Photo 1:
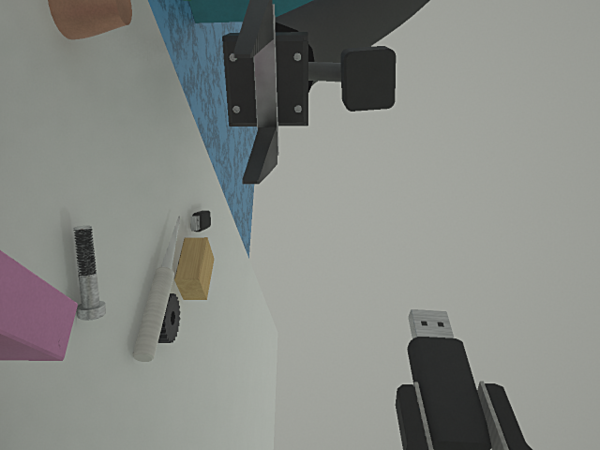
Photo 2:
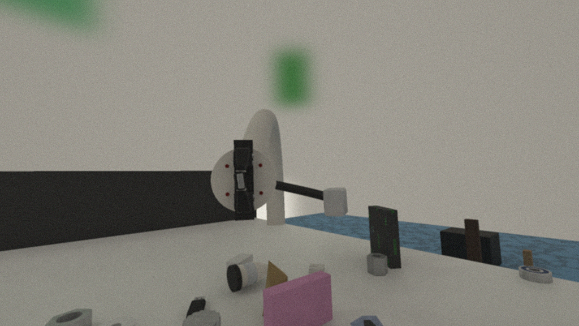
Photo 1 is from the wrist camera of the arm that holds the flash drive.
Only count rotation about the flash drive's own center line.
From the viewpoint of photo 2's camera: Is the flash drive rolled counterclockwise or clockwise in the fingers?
counterclockwise

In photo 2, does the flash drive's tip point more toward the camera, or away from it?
toward
